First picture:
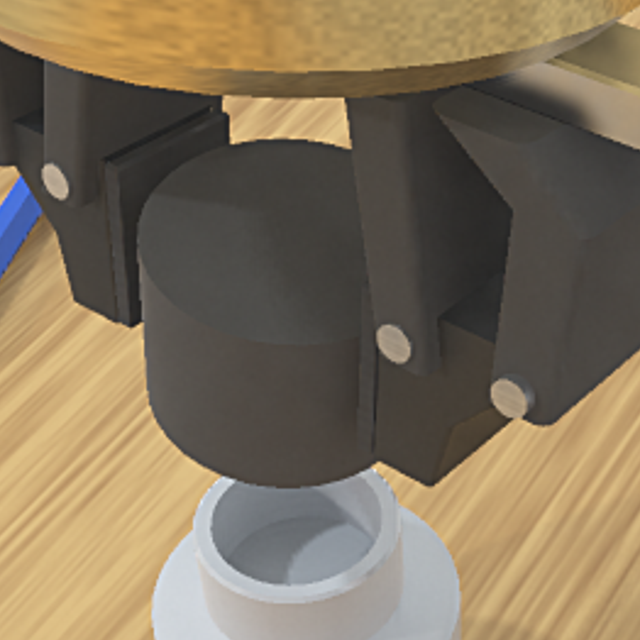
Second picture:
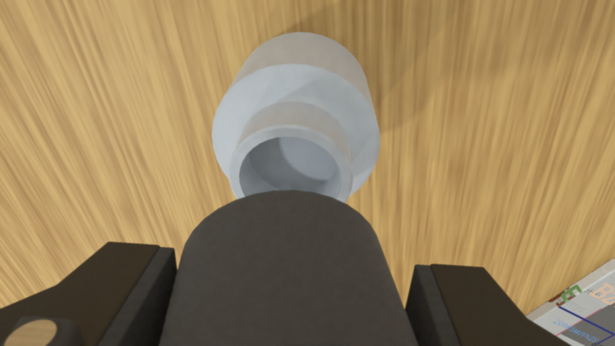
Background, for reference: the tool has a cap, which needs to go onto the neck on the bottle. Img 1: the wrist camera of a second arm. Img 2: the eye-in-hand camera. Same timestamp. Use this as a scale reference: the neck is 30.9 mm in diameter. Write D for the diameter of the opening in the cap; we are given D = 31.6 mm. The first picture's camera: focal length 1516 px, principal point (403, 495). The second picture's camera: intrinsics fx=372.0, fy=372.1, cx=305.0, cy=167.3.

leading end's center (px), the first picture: (284, 383)
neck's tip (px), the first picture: (296, 519)
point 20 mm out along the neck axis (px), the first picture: (284, 421)
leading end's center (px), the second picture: (283, 268)
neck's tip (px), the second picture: (290, 181)
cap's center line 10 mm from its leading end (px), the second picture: (286, 316)
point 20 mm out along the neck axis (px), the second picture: (281, 239)
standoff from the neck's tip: 28 mm
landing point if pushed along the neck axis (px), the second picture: (294, 182)
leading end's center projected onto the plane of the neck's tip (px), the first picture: (301, 522)
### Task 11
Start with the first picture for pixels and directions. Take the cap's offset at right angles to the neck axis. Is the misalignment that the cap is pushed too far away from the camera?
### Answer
No
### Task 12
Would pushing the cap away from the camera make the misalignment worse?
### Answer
No
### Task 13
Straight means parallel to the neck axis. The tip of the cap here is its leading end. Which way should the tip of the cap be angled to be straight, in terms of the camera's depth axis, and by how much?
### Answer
Toward the camera, 6°
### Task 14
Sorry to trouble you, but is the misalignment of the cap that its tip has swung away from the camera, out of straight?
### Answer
Yes
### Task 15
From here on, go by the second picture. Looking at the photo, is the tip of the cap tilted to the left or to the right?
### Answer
To the left.
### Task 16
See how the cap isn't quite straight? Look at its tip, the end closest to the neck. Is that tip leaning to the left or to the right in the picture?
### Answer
Left
